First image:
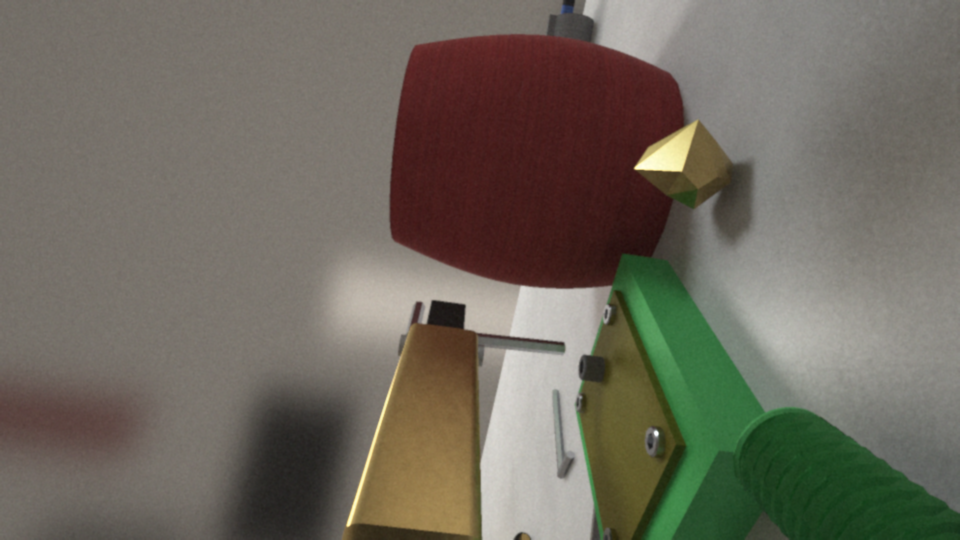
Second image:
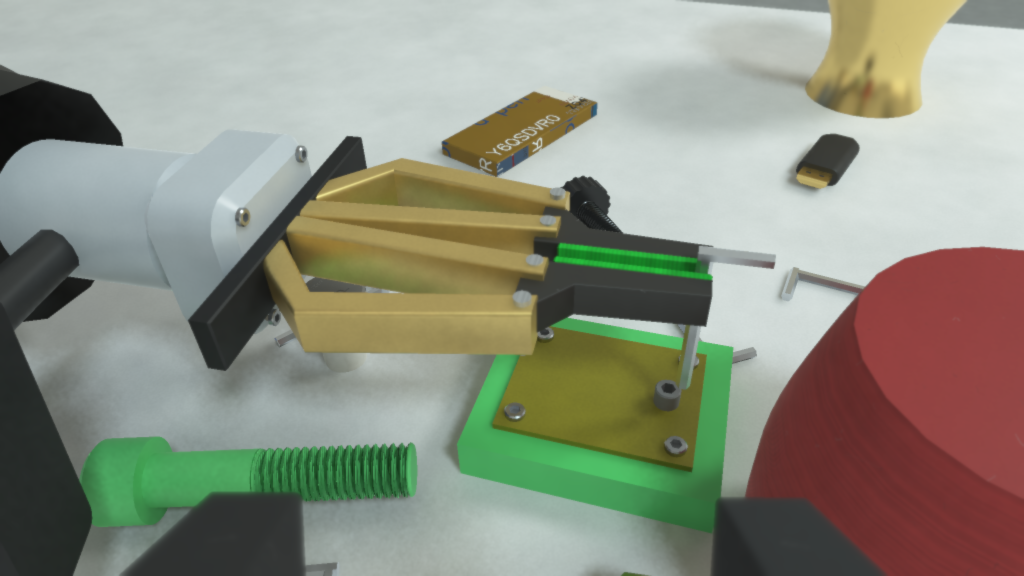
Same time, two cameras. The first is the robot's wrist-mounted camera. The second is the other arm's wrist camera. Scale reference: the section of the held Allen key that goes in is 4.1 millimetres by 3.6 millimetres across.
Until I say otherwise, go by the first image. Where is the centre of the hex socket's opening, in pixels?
(581, 367)
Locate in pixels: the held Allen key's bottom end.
(564, 348)
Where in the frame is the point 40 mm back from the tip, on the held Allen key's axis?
(435, 335)
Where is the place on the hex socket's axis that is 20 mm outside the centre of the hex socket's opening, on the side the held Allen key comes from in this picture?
(517, 358)
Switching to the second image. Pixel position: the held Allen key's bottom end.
(682, 385)
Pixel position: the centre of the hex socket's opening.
(668, 388)
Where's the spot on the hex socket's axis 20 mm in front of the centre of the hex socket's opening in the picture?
(676, 340)
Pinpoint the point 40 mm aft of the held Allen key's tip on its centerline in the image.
(702, 275)
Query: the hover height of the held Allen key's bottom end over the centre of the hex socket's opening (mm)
6 mm
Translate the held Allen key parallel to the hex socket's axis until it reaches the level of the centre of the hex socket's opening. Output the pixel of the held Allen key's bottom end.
(680, 398)
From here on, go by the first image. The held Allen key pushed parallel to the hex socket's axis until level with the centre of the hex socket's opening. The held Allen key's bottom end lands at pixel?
(582, 351)
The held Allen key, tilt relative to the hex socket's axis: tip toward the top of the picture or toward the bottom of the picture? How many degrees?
up, 2°
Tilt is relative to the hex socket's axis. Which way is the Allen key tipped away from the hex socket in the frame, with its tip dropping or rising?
rising
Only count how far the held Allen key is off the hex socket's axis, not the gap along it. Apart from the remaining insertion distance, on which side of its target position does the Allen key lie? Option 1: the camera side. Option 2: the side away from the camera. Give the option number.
2
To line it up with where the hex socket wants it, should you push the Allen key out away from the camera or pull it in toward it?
Pull in
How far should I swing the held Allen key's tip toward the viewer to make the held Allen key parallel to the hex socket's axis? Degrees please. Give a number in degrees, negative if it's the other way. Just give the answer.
-1
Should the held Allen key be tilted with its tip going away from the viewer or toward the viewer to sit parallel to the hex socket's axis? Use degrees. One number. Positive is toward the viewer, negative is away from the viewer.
-1
